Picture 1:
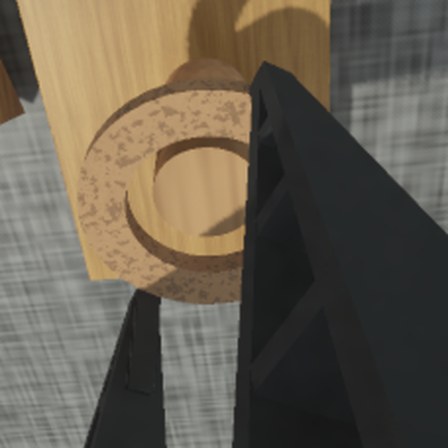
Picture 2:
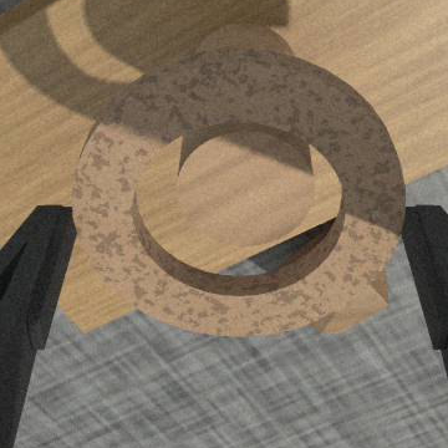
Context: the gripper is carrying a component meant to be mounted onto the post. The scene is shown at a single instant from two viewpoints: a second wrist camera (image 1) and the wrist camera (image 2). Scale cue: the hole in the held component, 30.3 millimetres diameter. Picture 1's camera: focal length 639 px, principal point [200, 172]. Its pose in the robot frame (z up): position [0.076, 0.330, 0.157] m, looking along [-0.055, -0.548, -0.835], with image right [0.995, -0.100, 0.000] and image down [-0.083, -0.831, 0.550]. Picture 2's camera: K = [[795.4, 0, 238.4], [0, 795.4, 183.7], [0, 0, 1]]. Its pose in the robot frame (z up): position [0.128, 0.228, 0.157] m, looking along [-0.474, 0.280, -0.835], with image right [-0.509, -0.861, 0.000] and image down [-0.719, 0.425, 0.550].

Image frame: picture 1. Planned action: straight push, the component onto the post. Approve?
Yes. It's lined up and straight, so guide it straight on.
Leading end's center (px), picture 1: [208, 193]
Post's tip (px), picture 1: [206, 194]
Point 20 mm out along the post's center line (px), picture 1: [207, 265]
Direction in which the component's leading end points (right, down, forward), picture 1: [0.00, -0.55, 0.84]
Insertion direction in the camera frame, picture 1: [0.00, -0.55, 0.83]
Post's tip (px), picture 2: [245, 191]
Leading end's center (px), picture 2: [238, 196]
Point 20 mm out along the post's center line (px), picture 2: [247, 279]
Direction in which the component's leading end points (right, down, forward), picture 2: [0.00, -0.55, 0.84]
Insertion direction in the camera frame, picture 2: [0.00, -0.55, 0.84]
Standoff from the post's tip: 1 mm
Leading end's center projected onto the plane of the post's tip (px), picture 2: [238, 192]
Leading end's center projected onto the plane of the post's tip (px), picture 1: [208, 190]

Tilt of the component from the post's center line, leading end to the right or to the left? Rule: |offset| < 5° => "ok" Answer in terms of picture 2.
ok
